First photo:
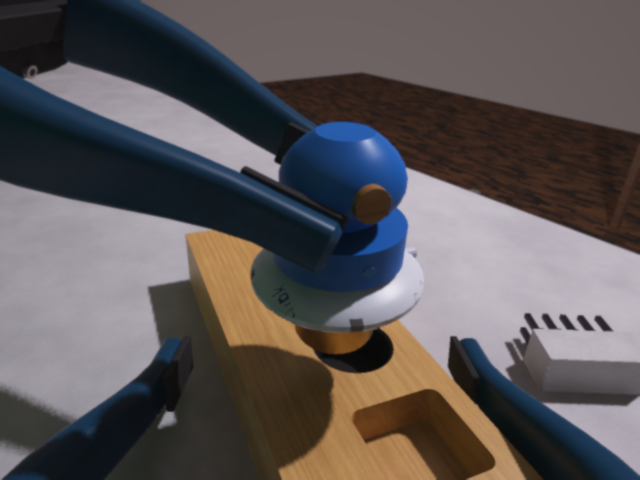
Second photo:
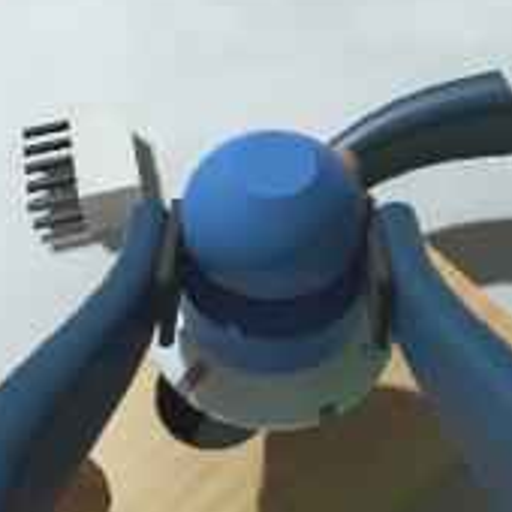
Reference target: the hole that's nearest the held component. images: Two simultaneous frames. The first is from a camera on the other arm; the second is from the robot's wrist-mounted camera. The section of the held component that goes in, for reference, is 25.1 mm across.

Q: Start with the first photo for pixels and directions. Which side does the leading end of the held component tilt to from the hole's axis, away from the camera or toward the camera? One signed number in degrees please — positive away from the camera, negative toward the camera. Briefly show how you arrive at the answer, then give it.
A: If it were straight, the held component would be seen about 52° from end-on
It's seen about 49° from end-on
Its back end leans 52 - 49 = 3° toward the camera, so its leading end points away from the camera
Answer: 3

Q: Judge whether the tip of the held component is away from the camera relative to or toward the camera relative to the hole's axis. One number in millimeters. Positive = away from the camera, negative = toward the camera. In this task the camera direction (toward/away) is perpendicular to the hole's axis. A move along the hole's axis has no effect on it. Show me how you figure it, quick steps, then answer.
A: The first photo: leading end at (333, 327), hole at (352, 344)
The second photo: leading end at (271, 367), hole at (216, 389)
Let g be the gap along the axis, d the offset away from the first photo's camera, and s the offset to the right in the first photo
s ≈ -6.9 mm
In the first photo it looks 4.6 mm out along the axis: 0.77 g + 0.64 d + 0.02 s = 4.6
In the second photo it looks 12.5 mm across the axis (right is positive): -1.0 d + 0.03 s = 12.5
Solving: g = 16.7 mm, d = -12.7 mm
Answer: -12.7
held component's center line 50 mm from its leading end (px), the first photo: (342, 184)
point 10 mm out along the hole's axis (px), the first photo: (354, 321)
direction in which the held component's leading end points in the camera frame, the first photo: [-0.03, 0.86, 0.51]
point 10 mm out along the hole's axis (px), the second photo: (213, 365)
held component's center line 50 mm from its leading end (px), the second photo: (272, 217)
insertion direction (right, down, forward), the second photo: [0.05, 0.78, 0.62]
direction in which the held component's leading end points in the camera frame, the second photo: [0.00, 0.79, 0.62]
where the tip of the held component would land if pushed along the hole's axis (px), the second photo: (275, 407)
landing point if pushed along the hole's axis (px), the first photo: (330, 366)

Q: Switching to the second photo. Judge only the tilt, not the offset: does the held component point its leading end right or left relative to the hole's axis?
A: left

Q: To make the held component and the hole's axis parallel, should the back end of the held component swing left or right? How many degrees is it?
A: left, 3°
